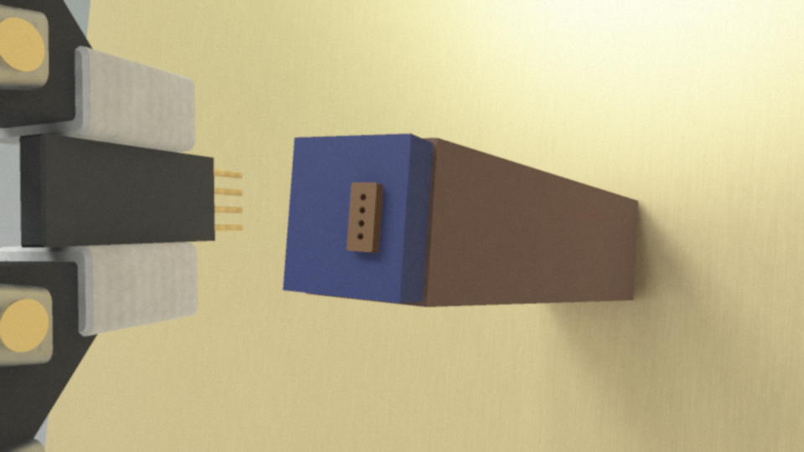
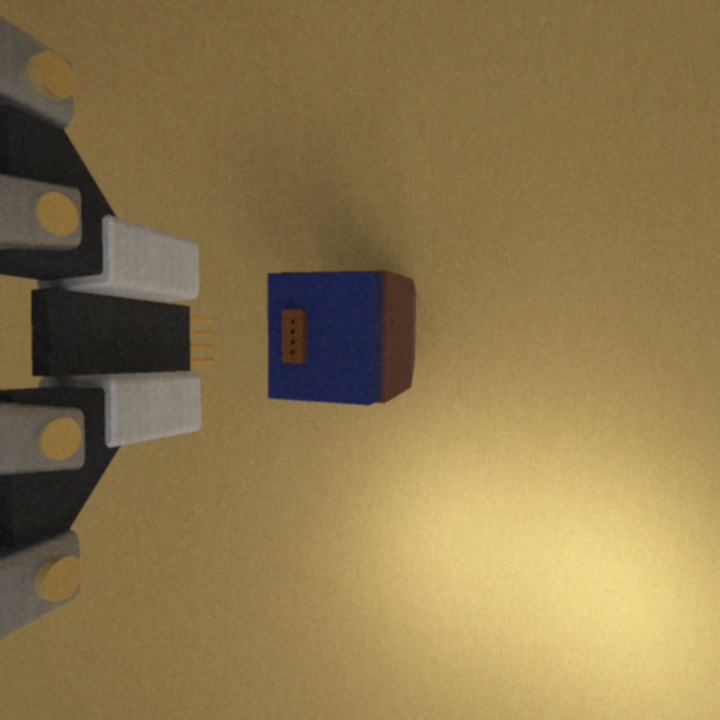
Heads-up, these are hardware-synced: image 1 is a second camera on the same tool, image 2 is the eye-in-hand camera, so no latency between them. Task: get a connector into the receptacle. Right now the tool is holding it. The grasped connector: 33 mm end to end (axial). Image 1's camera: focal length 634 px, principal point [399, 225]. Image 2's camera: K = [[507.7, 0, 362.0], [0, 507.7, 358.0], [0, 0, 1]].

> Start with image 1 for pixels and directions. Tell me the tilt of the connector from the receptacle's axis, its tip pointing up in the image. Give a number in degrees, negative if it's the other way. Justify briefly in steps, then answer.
Tip at [240, 201]
30 mm back along its center line: [58, 192]
If it were straight, that would be at [42, 171]
The difference has a component of 18.3 px down in the image
At about 9.65 px/mm, that's 18.3 / 9.65 = 1.9 mm
Its rear end leans asin(1.9 / 30) = 4° that way, so its tip points up in the image
Answer: 4
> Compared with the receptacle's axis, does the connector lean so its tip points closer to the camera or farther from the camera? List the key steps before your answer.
If it were straight, the connector would be seen about 43° from end-on
It's seen about 37° from end-on
Its rear end leans 43 - 37 = 6° closer to the camera, so its tip points farther from the camera
Answer: farther
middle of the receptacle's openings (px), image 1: [361, 216]
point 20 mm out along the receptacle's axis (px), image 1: [298, 206]
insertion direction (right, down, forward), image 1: [0.47, 0.07, 0.88]
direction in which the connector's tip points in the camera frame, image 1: [0.39, 0.00, 0.92]
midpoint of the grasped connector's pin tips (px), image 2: [212, 340]
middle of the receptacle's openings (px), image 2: [292, 336]
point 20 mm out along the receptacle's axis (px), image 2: [250, 340]
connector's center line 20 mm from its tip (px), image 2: [124, 336]
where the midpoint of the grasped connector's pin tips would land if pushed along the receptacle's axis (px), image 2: [292, 334]
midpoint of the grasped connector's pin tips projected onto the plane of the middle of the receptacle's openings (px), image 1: [361, 219]
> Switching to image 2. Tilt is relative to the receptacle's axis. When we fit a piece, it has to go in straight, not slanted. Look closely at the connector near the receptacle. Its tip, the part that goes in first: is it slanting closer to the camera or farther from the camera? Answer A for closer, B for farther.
A
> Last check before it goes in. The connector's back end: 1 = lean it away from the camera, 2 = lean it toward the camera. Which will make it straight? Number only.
2
